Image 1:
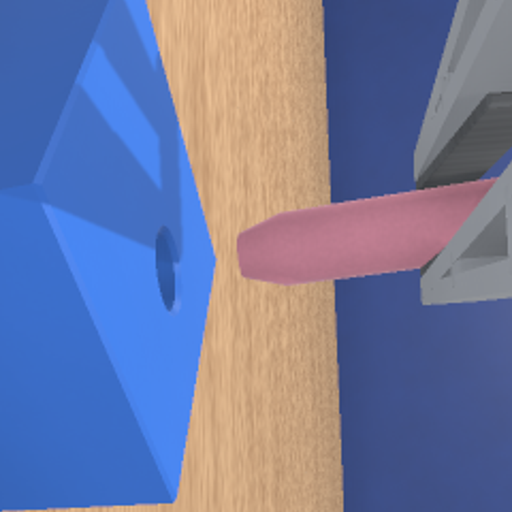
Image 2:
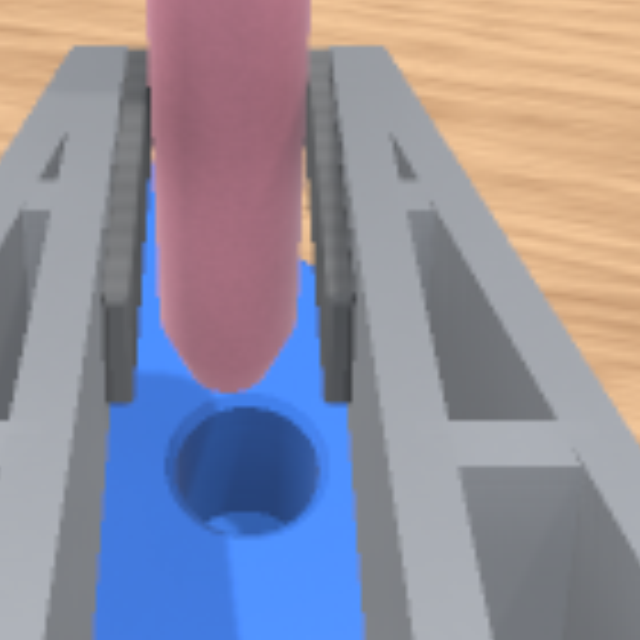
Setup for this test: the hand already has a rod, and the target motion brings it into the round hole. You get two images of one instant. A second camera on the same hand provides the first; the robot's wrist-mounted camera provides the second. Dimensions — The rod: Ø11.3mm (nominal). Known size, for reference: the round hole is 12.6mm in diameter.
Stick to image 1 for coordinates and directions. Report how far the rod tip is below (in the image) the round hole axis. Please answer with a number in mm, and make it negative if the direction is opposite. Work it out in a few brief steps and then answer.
Tip at (241, 255), round hole at (169, 271)
Gap along the axis ≈ 11.4 mm
Pushed straight in, it lands at (174, 265)
Its miss has a component of 5.2 px toward the top of the picture
Scale that way ≈ 6.31 px/mm
Offset = 5.2 / 6.31 = 0.8 mm
Answer: -0.8
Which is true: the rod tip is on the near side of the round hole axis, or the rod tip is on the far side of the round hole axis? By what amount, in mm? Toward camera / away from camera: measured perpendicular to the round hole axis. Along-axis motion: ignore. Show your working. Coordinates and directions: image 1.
Image 1: tip at (241, 255), round hole at (169, 271)
Image 2: tip at (228, 357), round hole at (247, 463)
Let g be the gap along the axis, d the offset away from image 1's camera, and s the offset downward in image 1
s ≈ -0.8 mm
In image 1 it looks 11.9 mm out along the axis: 0.96 g + 0.27 d = 11.9
In image 2 it looks 8.5 mm out along the axis: 0.52 g + 0.82 d + 0.23 s = 8.5
Solving: g = 11.5 mm, d = 3.3 mm
Answer: 3.3 mm to the far side
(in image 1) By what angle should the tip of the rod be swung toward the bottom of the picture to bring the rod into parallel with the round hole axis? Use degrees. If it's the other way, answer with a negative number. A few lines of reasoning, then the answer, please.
Tip at (241, 255)
30 mm back along its center line: (439, 226)
If it were straight, that would be at (439, 226)
The difference has a component of 0.0 px toward the top of the picture
At about 6.96 px/mm, that's 0.0 / 6.96 = 0.0 mm
Its tail end leans asin(0.0 / 30) = 0° that way
Answer: 0
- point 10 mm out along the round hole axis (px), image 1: (229, 262)
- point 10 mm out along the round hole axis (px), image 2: (248, 398)
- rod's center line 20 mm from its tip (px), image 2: (228, 204)
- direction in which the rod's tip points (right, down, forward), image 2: [0.00, 0.74, 0.67]
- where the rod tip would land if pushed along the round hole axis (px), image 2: (228, 432)
